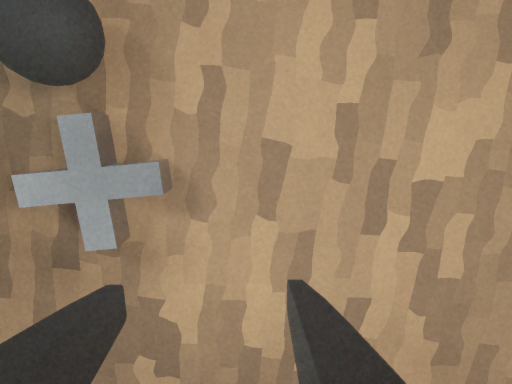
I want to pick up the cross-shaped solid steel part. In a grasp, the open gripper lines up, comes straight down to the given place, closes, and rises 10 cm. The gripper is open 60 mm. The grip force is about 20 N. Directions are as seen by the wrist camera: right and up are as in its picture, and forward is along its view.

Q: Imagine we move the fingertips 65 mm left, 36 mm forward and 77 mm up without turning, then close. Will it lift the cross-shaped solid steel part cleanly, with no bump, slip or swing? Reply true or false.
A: true

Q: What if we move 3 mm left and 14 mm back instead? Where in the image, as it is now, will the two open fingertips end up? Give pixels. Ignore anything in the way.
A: (95, 317) and (281, 311)

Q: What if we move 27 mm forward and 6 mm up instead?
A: (150, 267) and (281, 263)

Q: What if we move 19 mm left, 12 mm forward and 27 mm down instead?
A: (91, 356) and (237, 351)

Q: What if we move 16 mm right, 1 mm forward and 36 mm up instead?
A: (168, 204) and (328, 200)

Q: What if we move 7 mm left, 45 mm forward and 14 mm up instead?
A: (150, 242) and (264, 239)
